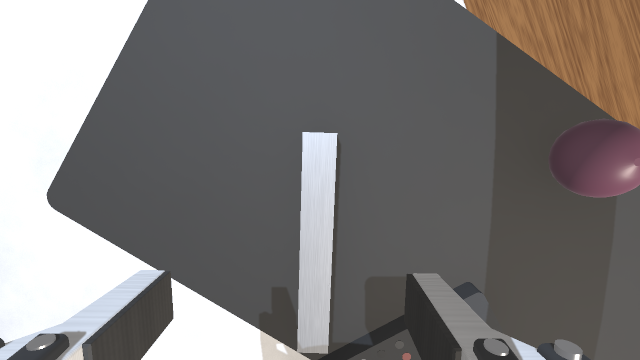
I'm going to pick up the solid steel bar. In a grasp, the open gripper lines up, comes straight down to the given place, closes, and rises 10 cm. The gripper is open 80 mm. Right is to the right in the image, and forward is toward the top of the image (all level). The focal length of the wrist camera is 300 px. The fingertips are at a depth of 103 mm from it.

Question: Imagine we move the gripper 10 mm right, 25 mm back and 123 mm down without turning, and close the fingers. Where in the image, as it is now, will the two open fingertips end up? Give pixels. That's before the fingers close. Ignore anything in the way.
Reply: [266, 240] and [371, 241]

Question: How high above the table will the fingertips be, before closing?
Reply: 10 mm

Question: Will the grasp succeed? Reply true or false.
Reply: true

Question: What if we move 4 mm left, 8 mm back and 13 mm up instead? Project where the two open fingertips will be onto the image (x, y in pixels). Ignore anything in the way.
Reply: [141, 339] and [402, 342]
